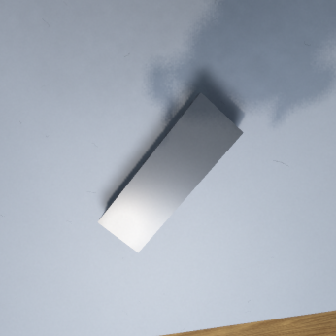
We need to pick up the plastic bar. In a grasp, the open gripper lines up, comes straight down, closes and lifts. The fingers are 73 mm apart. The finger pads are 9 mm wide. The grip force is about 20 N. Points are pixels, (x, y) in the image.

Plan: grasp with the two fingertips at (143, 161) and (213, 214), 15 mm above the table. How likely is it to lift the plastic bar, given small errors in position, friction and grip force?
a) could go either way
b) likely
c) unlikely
a
